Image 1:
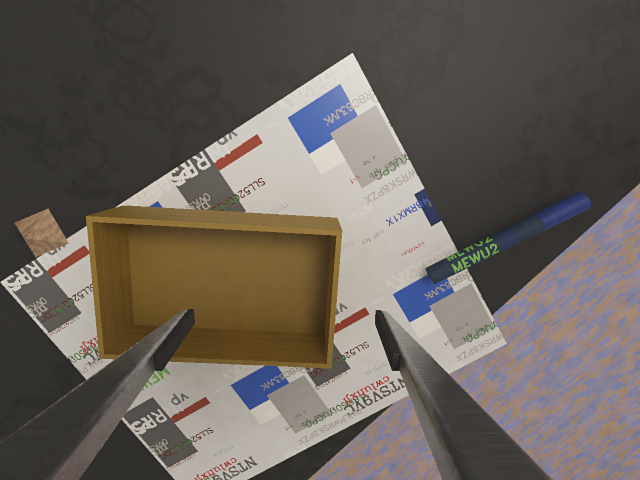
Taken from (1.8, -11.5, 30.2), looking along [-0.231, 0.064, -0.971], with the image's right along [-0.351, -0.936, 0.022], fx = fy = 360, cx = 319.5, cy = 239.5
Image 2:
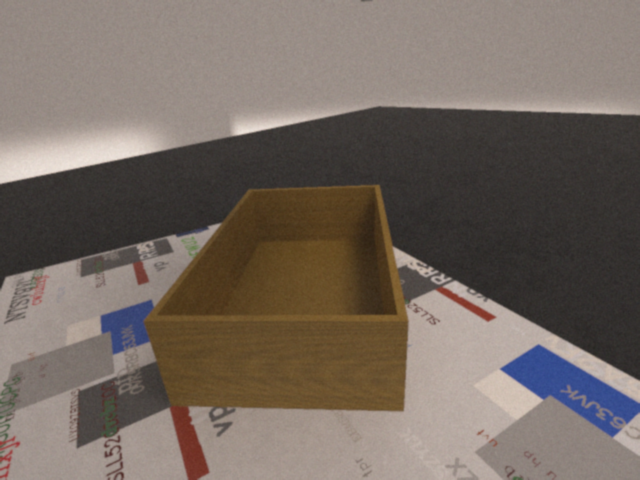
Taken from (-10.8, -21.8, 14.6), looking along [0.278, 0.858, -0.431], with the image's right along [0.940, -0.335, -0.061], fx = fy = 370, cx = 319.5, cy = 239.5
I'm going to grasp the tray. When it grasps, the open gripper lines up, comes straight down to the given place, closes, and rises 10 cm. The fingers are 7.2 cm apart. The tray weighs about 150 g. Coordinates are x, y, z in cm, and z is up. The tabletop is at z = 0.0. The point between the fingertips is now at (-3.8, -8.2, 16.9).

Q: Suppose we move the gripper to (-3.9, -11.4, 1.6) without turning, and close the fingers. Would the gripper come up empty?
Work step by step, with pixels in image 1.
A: Open fingertips: (291, 220) and (380, 221)
Their height above the table: 1.6 cm
Way in: a finger hits the tray at (288, 232).
Answer: Yes

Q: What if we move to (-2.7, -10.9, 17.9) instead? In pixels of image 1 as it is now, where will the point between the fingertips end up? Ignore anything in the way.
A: (340, 278)

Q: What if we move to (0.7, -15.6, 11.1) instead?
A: (393, 145)

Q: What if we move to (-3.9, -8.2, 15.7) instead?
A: (289, 306)

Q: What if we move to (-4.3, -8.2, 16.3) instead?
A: (291, 319)

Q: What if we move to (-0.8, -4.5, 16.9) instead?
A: (166, 281)

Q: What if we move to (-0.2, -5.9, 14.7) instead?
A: (209, 241)

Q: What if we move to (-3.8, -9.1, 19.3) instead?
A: (305, 338)

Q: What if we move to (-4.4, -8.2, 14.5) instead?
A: (294, 304)
